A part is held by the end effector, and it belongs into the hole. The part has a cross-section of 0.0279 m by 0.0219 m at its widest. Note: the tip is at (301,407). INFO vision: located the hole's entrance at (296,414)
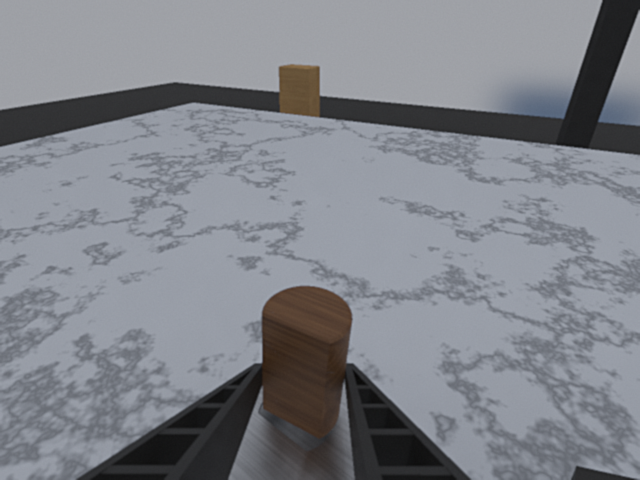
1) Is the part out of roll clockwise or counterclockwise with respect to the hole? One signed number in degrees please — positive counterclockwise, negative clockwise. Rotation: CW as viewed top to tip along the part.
+10.2
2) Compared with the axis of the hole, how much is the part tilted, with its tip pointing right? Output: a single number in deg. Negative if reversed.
-2.9
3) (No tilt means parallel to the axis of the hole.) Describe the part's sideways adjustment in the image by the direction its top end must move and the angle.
Left, 2.9°
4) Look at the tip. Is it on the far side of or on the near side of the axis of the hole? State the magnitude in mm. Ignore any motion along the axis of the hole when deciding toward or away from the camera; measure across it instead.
1 mm to the far side
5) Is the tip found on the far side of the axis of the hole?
yes
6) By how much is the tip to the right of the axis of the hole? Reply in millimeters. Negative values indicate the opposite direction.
+2
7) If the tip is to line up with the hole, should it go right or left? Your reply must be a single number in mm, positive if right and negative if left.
-2
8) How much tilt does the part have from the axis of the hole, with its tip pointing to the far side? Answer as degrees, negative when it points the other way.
+0.2
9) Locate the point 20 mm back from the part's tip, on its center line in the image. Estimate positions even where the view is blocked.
(303,369)
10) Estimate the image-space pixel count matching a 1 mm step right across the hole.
2.7
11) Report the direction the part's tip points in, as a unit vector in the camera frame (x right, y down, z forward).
[-0.07, 0.87, 0.50]
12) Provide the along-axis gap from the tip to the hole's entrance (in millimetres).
3
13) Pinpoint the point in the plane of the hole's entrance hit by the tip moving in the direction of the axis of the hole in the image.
(301,412)
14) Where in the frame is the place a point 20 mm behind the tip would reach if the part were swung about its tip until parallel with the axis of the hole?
(300,368)
